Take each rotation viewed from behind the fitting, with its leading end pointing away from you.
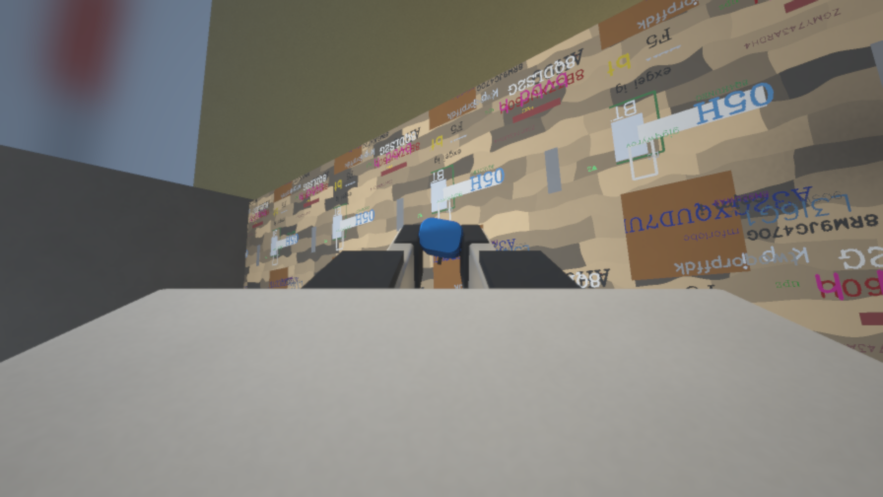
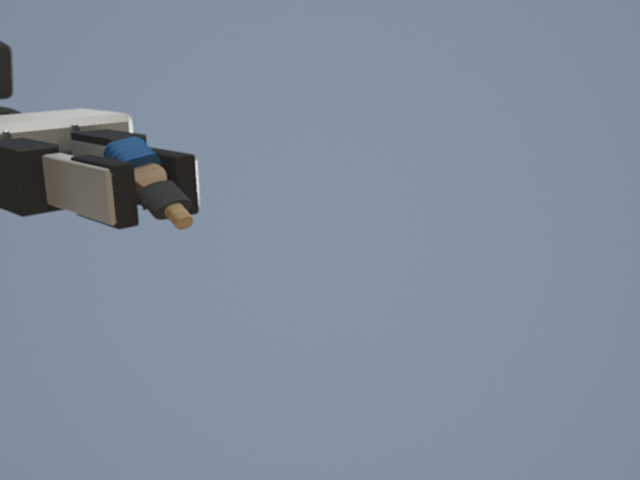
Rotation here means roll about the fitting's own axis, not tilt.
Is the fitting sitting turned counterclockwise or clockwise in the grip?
clockwise
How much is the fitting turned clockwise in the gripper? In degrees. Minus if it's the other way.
11
